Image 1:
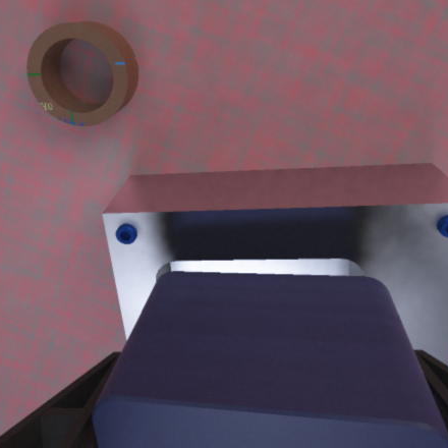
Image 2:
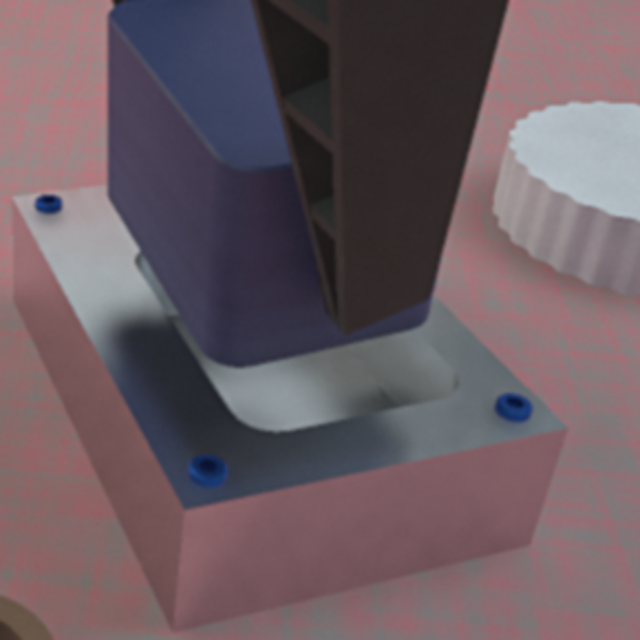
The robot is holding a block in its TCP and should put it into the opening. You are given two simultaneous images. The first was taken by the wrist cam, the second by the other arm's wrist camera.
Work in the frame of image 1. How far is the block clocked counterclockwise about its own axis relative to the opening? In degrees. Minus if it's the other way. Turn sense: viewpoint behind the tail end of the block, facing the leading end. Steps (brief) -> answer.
Across its leading end, its midline runs from x=162, y=334 to x=385, y=346
Matched to the opening, that would run from x=162, y=334 to x=385, y=346
So it's rolled about 0°
Final answer: 0

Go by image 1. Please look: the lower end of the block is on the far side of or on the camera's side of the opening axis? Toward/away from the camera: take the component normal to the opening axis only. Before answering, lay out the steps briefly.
Image 1: leading end at x=268, y=340, opening at x=259, y=319
Image 2: leading end at x=256, y=249, opening at x=285, y=315
Let g be the gap along the axis, d the offset away from image 1's camera, and s the offset to the right in image 1
s ≈ 2.1 mm
In image 1 it looks 4.2 mm out along the axis: 0.68 g + 0.73 d - 0.01 s = 4.2
In image 2 it looks -5.8 mm across the axis (right is positive): 0.87 d - 0.5 s = -5.8
Solving: g = 12.1 mm, d = -5.5 mm
Final answer: camera's side

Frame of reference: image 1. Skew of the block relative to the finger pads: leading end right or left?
right

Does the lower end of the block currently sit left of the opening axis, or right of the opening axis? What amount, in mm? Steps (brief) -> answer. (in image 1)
Leading end at x=268, y=340, opening at x=259, y=319
Gap along the axis ≈ 12.1 mm
Pushed straight in, it lands at x=266, y=302
Its miss has a component of 8.2 px right
Scale that way ≈ 3.91 px/mm
Offset = 8.2 / 3.91 = 2.1 mm
Final answer: right, 2.1 mm

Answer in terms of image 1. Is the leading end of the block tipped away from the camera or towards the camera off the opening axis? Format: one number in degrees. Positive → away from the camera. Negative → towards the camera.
3

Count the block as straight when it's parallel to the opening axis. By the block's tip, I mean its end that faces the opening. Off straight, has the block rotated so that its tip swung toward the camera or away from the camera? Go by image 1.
Away from the camera

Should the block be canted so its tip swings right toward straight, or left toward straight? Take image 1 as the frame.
Left
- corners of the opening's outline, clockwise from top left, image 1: x=152, y=261, x=365, y=258, x=360, y=374, x=169, y=371
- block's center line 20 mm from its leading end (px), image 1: x=265, y=423
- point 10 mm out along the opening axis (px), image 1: x=260, y=351
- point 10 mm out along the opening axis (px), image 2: x=292, y=262
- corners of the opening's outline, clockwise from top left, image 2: x=124, y=249, x=312, y=221, x=474, y=392, x=249, y=437
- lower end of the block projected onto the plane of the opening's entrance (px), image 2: x=248, y=313
